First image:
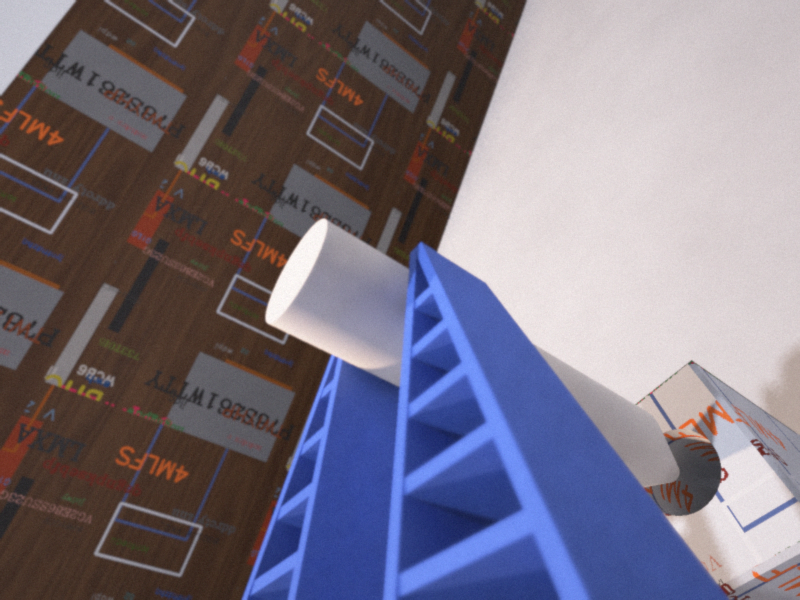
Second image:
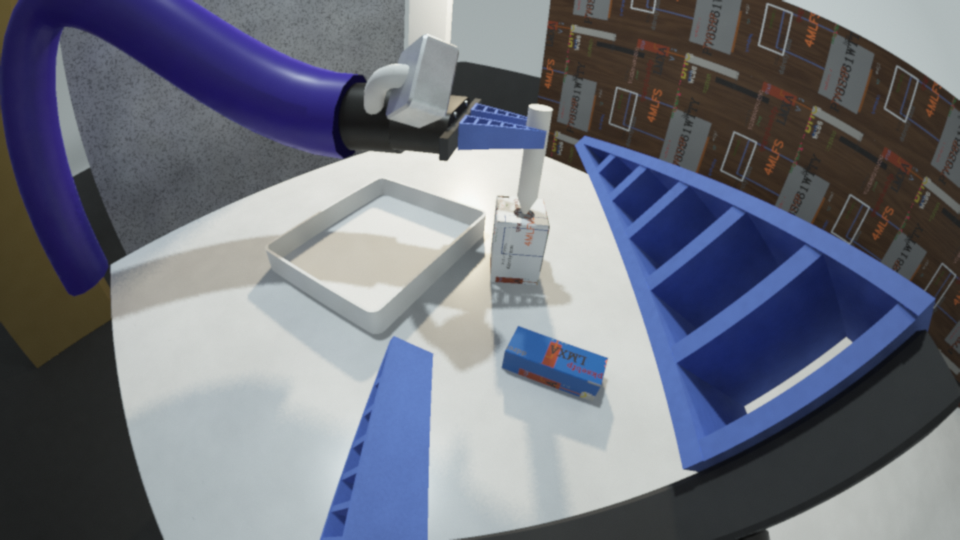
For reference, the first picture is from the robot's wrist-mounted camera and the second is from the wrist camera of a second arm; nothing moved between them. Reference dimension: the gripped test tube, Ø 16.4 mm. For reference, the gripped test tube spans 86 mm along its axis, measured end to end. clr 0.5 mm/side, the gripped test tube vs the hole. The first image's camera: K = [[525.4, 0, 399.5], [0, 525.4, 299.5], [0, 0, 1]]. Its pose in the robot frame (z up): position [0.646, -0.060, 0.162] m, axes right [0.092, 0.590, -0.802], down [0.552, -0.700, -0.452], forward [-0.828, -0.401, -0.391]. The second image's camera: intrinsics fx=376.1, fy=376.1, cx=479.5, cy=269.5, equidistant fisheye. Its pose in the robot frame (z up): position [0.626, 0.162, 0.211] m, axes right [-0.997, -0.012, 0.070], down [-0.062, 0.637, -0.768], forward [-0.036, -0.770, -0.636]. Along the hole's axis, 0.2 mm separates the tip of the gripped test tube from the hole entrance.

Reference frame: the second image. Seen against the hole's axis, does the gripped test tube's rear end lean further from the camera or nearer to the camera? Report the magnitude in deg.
0.0°
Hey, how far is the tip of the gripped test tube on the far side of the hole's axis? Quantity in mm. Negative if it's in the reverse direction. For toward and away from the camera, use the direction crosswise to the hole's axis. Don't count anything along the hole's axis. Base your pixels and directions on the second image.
1.4
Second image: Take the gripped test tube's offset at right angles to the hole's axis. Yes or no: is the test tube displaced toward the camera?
No
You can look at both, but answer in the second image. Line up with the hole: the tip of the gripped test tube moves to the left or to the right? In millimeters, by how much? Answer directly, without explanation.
left, 0.3 mm
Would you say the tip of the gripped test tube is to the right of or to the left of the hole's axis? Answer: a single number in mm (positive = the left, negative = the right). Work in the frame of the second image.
-0.3
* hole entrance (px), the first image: [677, 470]
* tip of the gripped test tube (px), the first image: [669, 472]
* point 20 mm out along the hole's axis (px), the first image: [612, 435]
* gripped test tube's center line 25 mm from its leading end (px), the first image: [587, 428]
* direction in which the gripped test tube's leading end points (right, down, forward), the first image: [0.80, 0.45, 0.39]
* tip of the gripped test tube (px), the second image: [524, 212]
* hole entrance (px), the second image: [524, 213]
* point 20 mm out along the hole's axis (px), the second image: [527, 191]
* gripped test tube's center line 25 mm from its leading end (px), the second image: [529, 184]
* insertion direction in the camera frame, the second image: [-0.07, 0.77, 0.64]
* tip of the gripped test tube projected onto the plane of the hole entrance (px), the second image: [524, 212]
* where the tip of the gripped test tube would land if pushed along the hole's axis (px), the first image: [670, 472]
